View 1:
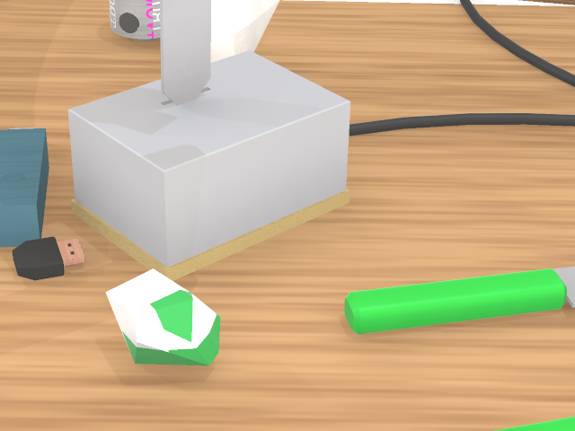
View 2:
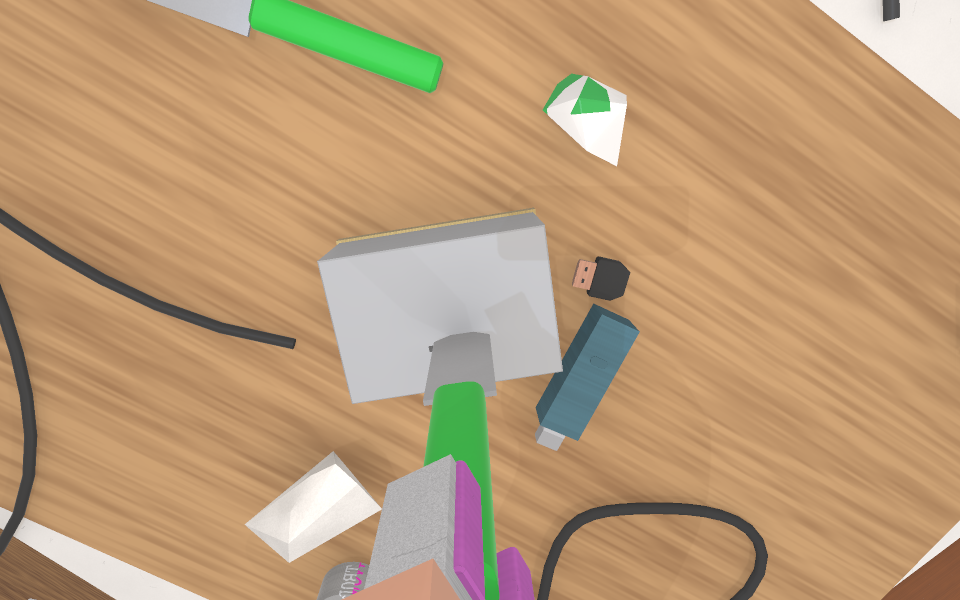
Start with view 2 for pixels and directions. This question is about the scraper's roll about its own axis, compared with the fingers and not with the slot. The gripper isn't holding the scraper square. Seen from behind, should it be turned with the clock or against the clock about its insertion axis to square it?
It should be turned against the clock.

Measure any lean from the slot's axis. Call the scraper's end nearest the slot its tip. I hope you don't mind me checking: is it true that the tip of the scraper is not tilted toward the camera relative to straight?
Yes

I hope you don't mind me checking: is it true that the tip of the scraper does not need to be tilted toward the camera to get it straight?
No

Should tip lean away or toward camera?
toward

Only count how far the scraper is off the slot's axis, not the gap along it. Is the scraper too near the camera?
Yes

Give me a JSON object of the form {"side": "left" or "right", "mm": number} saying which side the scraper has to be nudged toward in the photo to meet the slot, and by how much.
{"side": "left", "mm": 2.3}

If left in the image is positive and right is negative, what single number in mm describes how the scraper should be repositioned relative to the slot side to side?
+2.3 mm

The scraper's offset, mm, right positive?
2.3 mm
